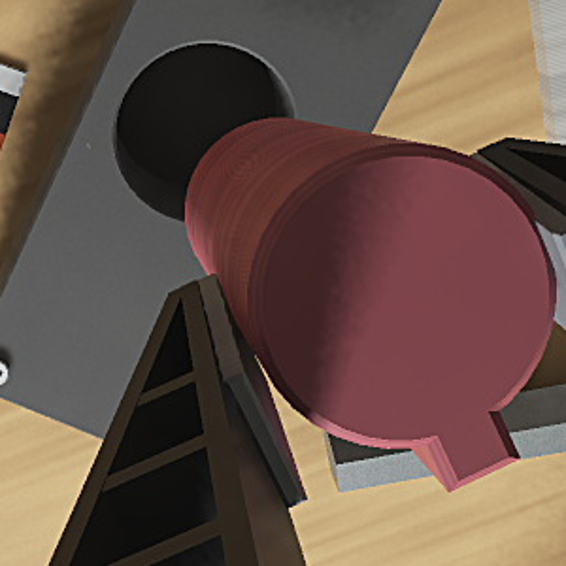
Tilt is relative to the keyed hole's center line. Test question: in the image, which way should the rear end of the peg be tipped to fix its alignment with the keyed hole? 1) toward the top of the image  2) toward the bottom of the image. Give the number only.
2
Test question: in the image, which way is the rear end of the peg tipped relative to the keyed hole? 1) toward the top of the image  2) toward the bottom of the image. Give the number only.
1
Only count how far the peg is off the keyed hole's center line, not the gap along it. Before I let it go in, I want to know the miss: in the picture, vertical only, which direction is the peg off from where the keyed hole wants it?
Down
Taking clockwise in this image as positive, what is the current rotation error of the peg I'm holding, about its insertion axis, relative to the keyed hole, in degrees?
+39°
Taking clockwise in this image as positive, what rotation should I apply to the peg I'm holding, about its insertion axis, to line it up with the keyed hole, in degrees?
-39°
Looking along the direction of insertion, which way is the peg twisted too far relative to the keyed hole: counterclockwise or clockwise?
clockwise
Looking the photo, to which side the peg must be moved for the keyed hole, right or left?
Left
